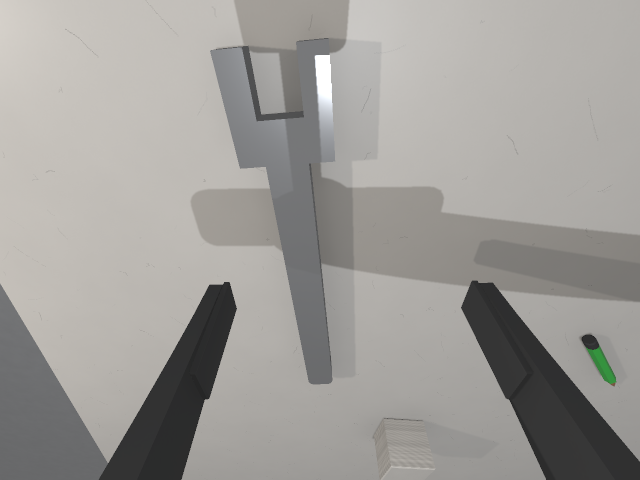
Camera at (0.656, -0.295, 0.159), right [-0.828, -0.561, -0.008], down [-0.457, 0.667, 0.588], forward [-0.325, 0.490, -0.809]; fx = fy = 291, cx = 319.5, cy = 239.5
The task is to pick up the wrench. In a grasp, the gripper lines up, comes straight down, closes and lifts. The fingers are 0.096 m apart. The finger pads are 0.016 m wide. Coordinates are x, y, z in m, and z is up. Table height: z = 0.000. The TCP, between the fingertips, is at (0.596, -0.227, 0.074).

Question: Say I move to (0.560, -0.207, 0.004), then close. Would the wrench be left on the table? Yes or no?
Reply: Yes
